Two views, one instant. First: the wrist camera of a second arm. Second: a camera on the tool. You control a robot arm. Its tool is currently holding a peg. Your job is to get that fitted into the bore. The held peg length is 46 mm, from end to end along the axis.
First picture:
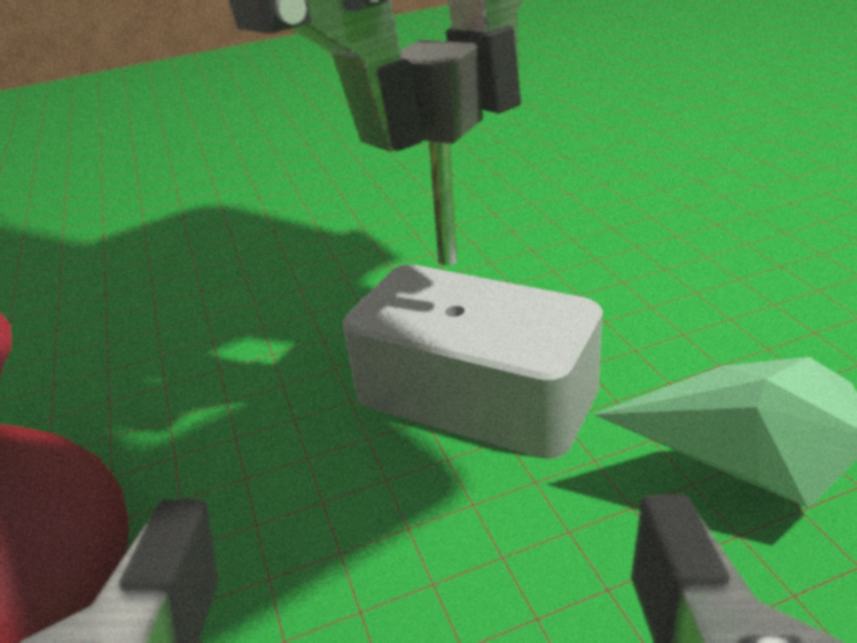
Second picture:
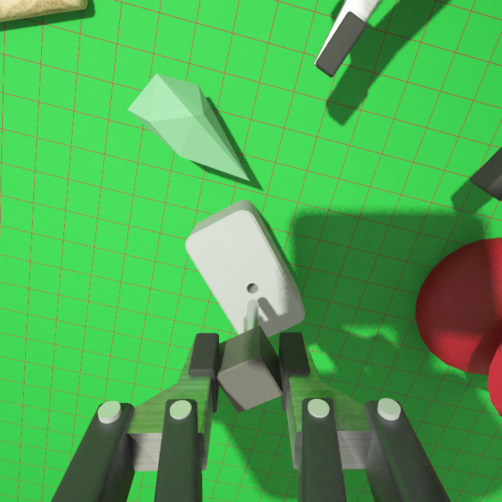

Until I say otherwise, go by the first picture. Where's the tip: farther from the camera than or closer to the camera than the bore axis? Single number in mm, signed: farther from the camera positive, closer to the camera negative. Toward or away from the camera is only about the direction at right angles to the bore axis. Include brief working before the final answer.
The first picture: tip at (447, 260), bore at (454, 310)
The second picture: tip at (253, 304), bore at (252, 288)
Let g be the gap along the axis, d the offset away from the first picture's camera, and s the offset to the right in the first picture
s ≈ -0.5 mm
In the first picture it looks 11.4 mm out along the axis: 0.82 g + 0.57 d = 11.4
In the second picture it looks 0.2 mm across the axis (right is positive): -0.54 d - 0.84 s = 0.2
Solving: g = 13.6 mm, d = 0.4 mm
Answer: +0.4
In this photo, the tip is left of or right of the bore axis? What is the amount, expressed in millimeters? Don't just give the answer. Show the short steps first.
Tip at (447, 260), bore at (454, 310)
Gap along the axis ≈ 13.7 mm
Pushed straight in, it lands at (452, 310)
Its miss has a component of 2.2 px left
Scale that way ≈ 4.26 px/mm
Offset = 2.2 / 4.26 = 0.5 mm
Answer: 0.5 mm left
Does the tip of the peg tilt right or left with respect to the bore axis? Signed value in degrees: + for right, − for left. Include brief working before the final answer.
Tip at (447, 260)
30 mm back along its center line: (438, 131)
If it were straight, that would be at (435, 132)
The difference has a component of 2.9 px right
At about 4.96 px/mm, that's 2.9 / 4.96 = 0.6 mm
Its back end leans asin(0.6 / 30) = 1° that way, so its tip points left
Answer: -1
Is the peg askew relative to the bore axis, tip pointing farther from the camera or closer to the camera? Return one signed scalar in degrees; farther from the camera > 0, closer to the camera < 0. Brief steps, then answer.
If it were straight, the peg would be seen about 59° from end-on
It's seen about 60° from end-on
Its back end leans 60 - 59 = 1° farther from the camera, so its tip points closer to the camera
Answer: -1
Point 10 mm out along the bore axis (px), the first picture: (451, 274)
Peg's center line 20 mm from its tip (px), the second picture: (251, 332)
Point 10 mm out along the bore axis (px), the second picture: (252, 299)
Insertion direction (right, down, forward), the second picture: [0.01, -0.31, 0.95]
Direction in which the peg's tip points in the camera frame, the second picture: [0.03, -0.32, 0.95]
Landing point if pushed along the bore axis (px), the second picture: (253, 289)
